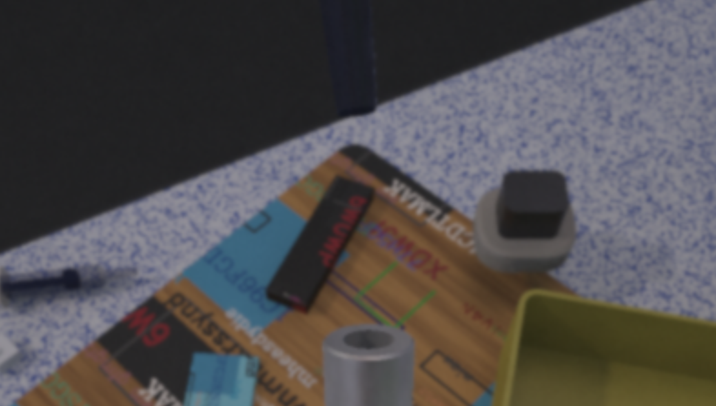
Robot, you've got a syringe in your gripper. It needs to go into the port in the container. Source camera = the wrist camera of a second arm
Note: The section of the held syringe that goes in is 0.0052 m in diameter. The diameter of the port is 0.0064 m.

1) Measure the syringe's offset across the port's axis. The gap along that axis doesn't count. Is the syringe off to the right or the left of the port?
It's off to the left.
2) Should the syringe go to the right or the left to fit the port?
It should go to the right.
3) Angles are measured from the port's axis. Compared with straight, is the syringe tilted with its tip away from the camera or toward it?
It's tilted with its tip away from the camera.
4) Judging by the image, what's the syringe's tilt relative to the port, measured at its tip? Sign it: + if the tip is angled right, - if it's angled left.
6°
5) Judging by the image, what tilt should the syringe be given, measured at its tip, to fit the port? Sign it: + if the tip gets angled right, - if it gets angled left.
-6°
